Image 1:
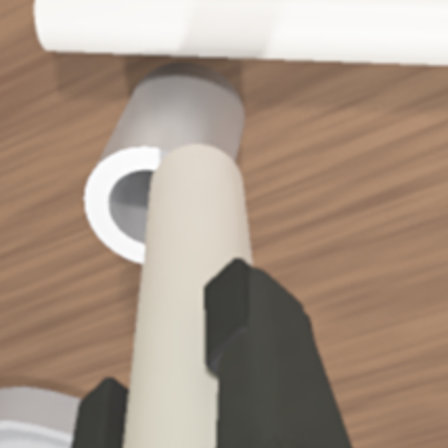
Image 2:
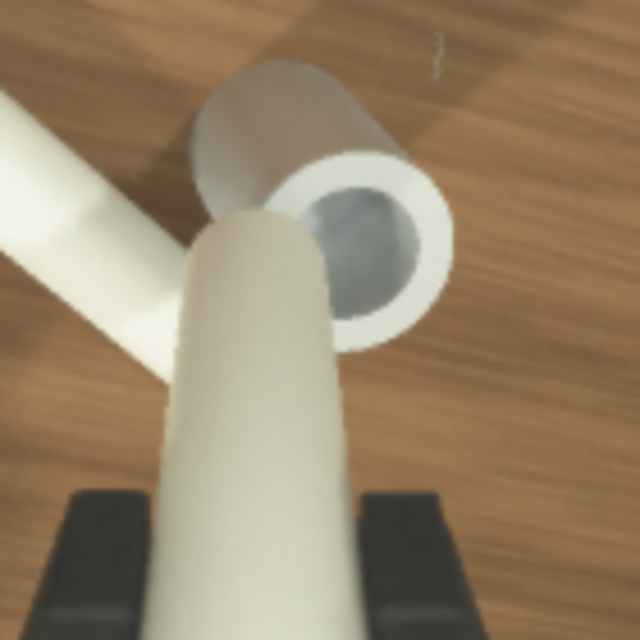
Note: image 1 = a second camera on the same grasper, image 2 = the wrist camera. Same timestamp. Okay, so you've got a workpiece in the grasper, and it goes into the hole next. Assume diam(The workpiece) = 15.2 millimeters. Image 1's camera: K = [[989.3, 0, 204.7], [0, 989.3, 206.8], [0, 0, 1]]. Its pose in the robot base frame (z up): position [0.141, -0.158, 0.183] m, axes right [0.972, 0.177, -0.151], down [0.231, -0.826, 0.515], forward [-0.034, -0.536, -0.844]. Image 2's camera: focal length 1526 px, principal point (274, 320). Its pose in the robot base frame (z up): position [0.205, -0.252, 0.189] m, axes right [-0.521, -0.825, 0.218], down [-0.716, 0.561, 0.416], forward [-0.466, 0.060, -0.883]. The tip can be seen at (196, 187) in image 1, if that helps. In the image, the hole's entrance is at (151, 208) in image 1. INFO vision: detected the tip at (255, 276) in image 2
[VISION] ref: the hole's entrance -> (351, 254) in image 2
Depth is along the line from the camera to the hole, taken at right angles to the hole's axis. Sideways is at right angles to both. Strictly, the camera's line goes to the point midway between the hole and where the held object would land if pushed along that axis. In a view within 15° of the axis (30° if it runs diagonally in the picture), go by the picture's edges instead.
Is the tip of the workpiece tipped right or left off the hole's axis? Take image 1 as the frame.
left

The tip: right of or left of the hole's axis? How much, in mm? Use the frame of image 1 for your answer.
right, 6.1 mm

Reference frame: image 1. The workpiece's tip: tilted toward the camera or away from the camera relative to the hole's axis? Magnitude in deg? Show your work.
Tip at (196, 187)
50 mm back along its center line: (198, 348)
If it were straight, that would be at (132, 391)
The difference has a component of 55.1 px toward the camera
At about 6.24 px/mm, that's 55.1 / 6.24 = 8.8 mm
Its tail end leans asin(8.8 / 50) = 10° that way, so its tip points away from the camera
=> away, 10°

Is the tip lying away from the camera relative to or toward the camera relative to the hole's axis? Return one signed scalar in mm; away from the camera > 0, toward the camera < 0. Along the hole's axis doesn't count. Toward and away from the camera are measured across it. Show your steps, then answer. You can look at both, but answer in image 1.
Image 1: tip at (196, 187), hole at (151, 208)
Image 2: tip at (255, 276), hole at (351, 254)
Let g be the gap along the axis, d the offset away from image 1's camera, and s the offset to the right in image 1
s ≈ 6.1 mm
In image 1 it looks -5.9 mm out along the axis: 0.55 g + 0.83 d - 0.03 s = -5.9
In image 2 it looks -9.7 mm across the axis (right is positive): 0.99 d + 0.14 s = -9.7
Solving: g = 5.7 mm, d = -10.7 mm
=> -10.7

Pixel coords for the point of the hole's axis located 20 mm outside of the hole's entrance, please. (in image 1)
(126, 273)

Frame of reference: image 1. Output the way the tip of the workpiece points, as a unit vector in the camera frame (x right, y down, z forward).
[-0.01, -0.40, 0.92]

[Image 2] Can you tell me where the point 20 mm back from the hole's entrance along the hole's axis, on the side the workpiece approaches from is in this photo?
(403, 330)

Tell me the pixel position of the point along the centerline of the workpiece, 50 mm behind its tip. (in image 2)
(254, 520)

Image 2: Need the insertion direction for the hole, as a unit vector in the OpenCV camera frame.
[-0.22, -0.42, 0.88]

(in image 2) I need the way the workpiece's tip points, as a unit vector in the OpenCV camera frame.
[-0.01, -0.40, 0.92]

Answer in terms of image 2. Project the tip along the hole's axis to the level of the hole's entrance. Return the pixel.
(244, 255)

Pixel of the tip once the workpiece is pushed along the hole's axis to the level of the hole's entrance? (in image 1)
(202, 170)

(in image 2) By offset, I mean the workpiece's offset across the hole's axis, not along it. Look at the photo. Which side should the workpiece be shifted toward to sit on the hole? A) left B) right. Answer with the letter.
B

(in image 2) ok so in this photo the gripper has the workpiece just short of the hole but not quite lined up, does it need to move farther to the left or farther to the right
farther to the right
